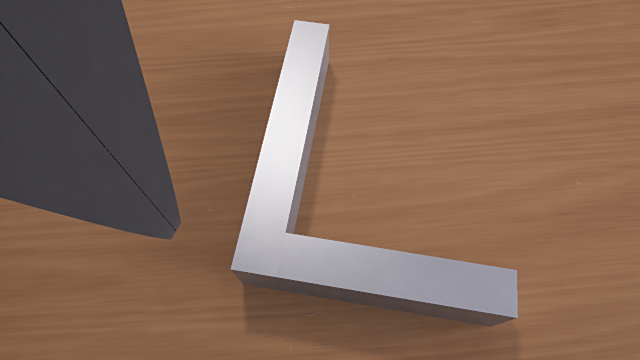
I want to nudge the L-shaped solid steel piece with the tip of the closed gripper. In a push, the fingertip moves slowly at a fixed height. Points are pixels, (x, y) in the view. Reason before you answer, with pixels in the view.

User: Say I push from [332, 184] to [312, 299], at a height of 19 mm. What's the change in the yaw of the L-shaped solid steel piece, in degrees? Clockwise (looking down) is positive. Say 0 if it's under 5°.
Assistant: Center of mass: [327, 197]
Looking along the push, its line passes 2 mm left of the center of mass.
That leaves almost no lever to turn it.
Answer: 0
